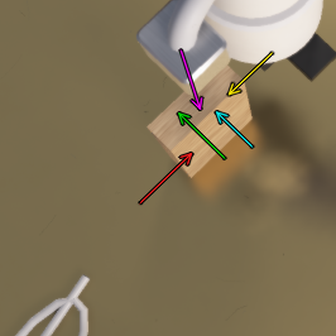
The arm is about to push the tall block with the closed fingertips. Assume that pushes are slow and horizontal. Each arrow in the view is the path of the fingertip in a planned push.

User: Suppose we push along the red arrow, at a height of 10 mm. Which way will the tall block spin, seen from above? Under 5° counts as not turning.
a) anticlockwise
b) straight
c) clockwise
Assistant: b
